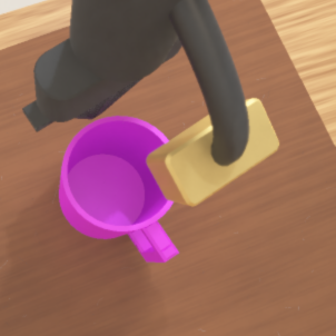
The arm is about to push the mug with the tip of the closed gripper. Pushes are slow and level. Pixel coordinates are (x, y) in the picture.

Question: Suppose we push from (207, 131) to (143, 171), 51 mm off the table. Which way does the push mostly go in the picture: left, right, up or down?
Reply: left

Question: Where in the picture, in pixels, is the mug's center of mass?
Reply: (113, 192)

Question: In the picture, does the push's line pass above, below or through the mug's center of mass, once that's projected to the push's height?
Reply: Through it

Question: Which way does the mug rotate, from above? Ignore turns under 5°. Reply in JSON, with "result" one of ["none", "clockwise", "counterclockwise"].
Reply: {"result": "none"}
